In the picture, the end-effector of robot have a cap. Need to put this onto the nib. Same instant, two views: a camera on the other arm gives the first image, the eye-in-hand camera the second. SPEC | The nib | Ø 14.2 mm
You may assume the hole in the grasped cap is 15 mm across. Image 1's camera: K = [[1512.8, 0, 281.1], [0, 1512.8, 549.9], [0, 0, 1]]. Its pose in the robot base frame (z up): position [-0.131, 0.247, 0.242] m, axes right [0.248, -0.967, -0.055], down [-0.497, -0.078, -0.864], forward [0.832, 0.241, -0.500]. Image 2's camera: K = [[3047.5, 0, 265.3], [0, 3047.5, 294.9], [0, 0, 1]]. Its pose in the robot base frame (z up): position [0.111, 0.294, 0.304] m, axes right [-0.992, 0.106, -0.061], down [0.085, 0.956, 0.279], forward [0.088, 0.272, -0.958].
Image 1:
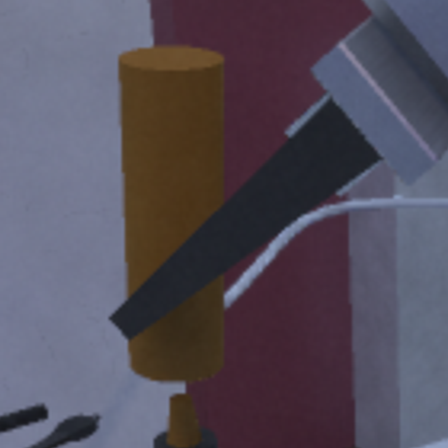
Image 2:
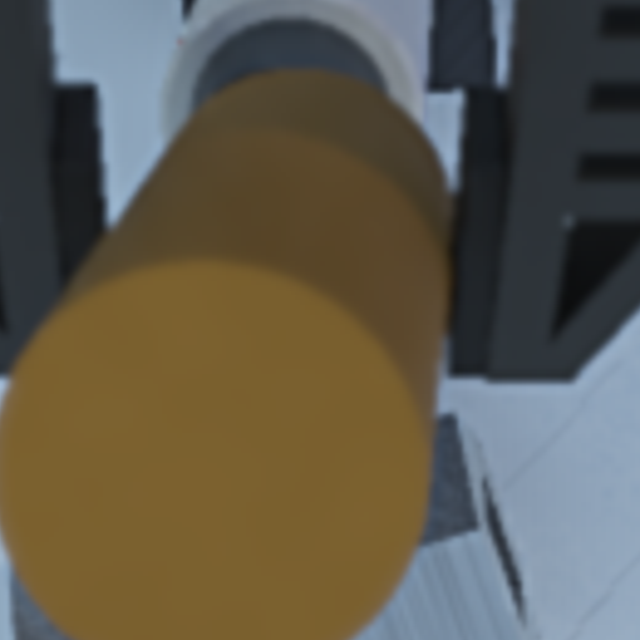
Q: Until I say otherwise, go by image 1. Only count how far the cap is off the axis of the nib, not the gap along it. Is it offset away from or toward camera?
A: Toward
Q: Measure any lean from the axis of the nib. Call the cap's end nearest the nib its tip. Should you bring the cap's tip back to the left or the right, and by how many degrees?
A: The right, 4°
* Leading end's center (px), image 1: (176, 364)
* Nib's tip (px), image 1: (180, 397)
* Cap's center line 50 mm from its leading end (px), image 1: (171, 101)
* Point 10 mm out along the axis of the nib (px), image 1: (176, 350)
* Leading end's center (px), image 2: (302, 219)
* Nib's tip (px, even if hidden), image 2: (271, 199)
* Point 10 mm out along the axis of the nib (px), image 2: (261, 242)
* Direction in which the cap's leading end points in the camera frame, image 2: [0.08, -0.21, 0.97]
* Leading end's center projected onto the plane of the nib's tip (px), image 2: (308, 185)
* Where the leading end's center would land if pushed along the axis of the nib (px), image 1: (180, 402)
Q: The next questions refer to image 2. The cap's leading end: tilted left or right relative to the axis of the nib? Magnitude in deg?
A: Right, 1°
